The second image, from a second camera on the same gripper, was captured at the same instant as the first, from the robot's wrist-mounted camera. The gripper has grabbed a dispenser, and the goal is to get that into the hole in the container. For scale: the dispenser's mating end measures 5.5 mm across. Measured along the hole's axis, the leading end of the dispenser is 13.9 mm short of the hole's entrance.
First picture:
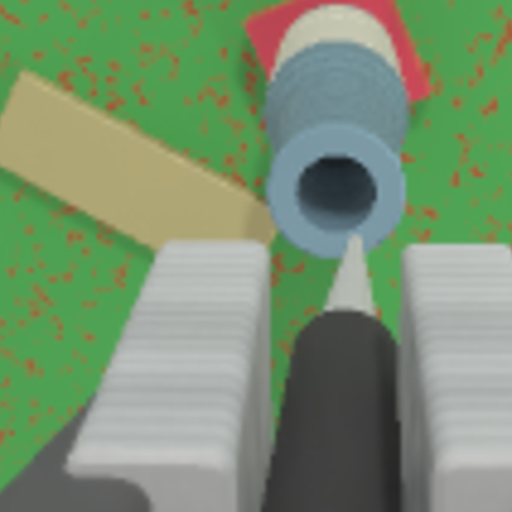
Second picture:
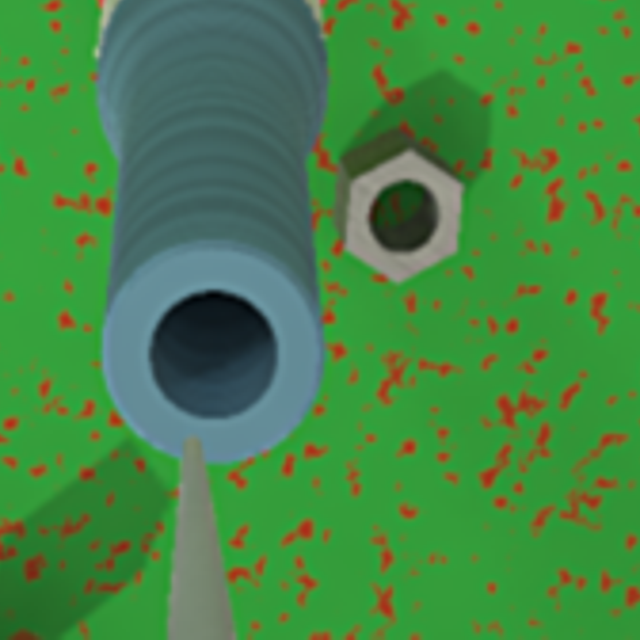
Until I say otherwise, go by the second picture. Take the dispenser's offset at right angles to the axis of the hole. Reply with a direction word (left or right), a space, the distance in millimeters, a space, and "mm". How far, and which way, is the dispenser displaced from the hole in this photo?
left 1.3 mm
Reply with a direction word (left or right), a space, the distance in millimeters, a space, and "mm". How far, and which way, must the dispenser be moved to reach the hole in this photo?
right 1.3 mm
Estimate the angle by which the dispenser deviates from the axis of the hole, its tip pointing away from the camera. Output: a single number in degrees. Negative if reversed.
-0.8
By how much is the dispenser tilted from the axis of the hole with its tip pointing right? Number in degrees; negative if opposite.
-1.9
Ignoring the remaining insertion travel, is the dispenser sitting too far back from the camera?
No.
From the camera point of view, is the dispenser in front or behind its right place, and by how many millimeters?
In front, 1.8 mm
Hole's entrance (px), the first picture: (336, 194)
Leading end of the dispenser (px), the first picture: (355, 240)
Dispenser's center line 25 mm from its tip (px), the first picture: (348, 326)
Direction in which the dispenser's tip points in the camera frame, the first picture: [0.05, -0.31, 0.95]
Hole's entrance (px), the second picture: (213, 354)
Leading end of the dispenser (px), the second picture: (192, 444)
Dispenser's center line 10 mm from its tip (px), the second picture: (197, 547)
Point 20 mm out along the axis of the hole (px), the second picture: (214, 534)
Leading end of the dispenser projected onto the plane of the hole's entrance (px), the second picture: (194, 327)
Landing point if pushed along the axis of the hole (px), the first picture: (353, 204)
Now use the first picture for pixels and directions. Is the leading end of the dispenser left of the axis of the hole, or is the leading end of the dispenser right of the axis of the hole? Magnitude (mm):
Right, 1.9 mm
